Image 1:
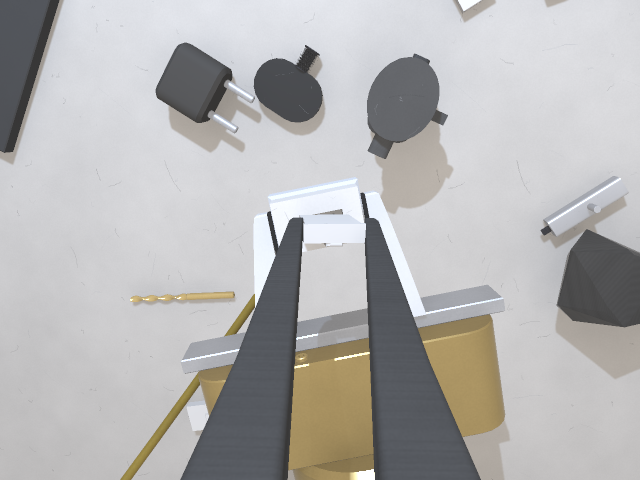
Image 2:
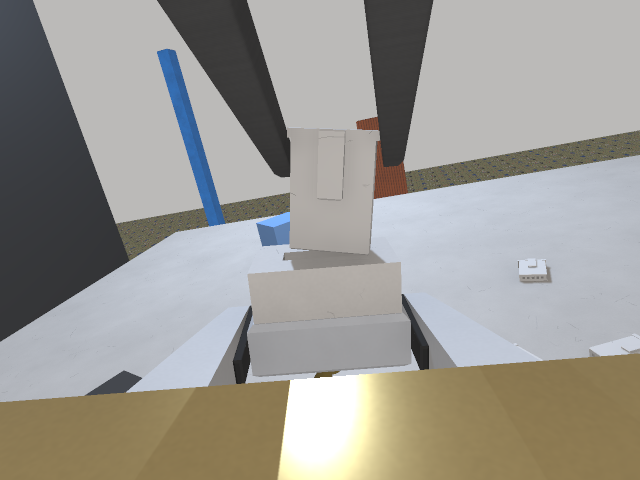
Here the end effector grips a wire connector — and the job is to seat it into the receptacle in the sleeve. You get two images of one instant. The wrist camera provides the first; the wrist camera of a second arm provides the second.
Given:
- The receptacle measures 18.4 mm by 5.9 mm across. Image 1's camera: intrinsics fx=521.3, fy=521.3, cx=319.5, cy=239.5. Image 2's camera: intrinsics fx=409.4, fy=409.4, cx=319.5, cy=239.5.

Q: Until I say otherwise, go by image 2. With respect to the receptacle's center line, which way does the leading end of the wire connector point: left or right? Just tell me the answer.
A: left
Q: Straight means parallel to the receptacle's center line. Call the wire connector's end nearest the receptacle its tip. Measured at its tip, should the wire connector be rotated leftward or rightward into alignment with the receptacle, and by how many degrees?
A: Rightward, 6.0°
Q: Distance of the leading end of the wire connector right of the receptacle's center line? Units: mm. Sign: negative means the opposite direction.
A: 2
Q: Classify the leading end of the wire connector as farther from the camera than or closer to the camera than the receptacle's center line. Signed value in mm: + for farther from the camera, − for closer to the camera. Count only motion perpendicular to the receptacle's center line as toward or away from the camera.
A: 0
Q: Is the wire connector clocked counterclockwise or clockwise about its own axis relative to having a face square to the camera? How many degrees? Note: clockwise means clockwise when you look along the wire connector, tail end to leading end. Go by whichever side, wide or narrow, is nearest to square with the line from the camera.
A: clockwise, 8.9°
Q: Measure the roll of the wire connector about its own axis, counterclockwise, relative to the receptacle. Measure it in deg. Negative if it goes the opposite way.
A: -11.9
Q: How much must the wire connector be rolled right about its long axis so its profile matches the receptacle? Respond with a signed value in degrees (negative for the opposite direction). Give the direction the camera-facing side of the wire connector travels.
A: 11.9
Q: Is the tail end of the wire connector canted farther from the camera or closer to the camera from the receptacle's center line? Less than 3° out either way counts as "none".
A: none
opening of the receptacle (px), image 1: (318, 221)
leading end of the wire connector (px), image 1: (323, 222)
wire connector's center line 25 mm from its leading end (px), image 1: (334, 232)
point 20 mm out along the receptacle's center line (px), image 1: (319, 230)
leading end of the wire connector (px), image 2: (330, 248)
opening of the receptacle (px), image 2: (322, 253)
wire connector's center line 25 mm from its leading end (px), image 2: (334, 137)
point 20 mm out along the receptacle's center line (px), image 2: (316, 166)
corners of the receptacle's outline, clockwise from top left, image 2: (284, 252), (361, 246), (364, 254), (282, 260)
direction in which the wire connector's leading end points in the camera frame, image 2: [-0.03, 0.96, 0.28]
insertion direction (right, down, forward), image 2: [0.08, 0.96, 0.27]
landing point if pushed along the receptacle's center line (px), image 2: (330, 253)
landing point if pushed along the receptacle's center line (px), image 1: (323, 221)
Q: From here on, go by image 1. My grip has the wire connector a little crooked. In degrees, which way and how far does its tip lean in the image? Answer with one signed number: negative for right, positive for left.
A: 5.9°
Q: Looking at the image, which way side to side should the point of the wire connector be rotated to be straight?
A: Right
